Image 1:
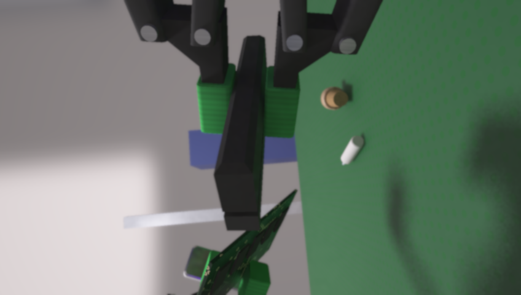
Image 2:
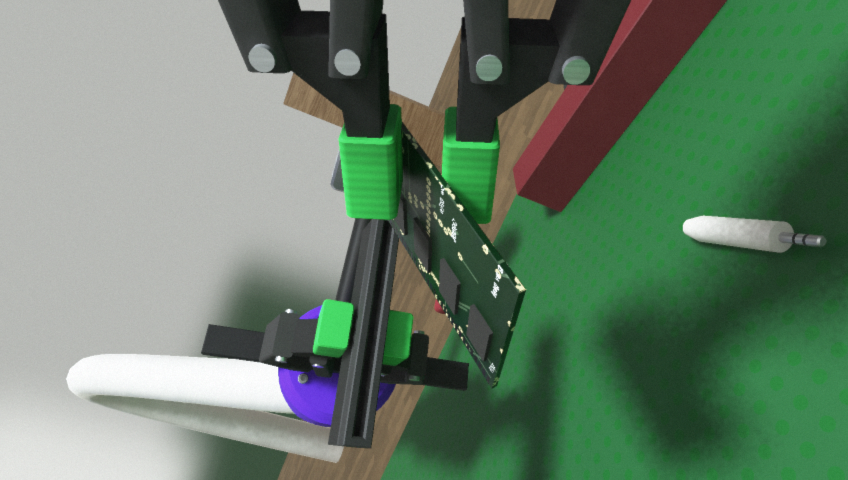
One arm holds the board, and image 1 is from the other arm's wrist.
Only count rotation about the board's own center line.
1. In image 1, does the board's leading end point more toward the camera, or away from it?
Toward
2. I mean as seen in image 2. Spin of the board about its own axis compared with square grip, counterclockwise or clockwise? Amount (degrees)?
Counterclockwise, 31°
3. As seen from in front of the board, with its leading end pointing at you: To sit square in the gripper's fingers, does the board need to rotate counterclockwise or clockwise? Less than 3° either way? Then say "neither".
Counterclockwise
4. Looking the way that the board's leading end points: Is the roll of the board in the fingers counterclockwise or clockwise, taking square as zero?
Counterclockwise
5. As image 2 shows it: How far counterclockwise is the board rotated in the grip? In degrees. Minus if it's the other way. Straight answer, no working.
31
